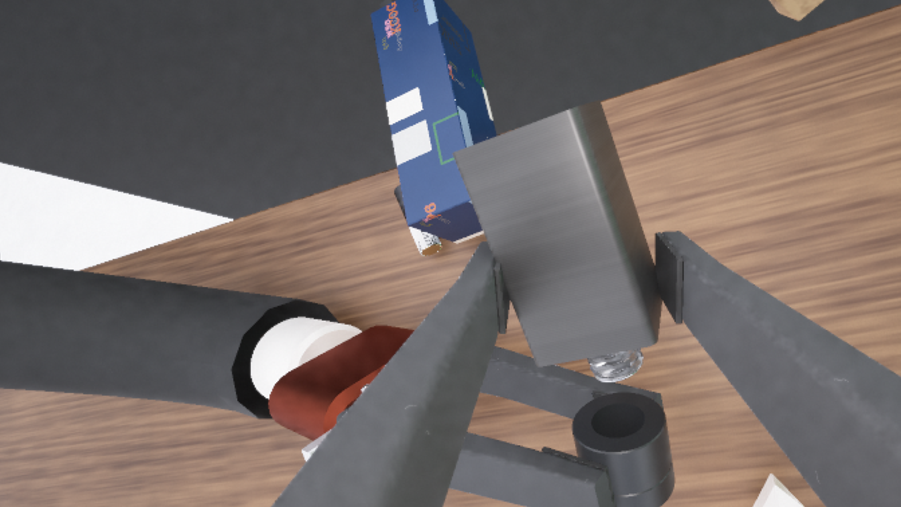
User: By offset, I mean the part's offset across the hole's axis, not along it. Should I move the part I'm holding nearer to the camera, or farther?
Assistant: I should move it farther.
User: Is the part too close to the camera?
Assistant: Yes.
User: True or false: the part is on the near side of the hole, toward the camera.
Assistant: True
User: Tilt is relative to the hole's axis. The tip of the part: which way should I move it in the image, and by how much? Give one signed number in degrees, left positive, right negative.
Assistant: 9°
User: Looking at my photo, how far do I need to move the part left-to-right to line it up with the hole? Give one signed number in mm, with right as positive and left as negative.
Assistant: -3 mm
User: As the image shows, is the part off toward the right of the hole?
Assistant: Yes
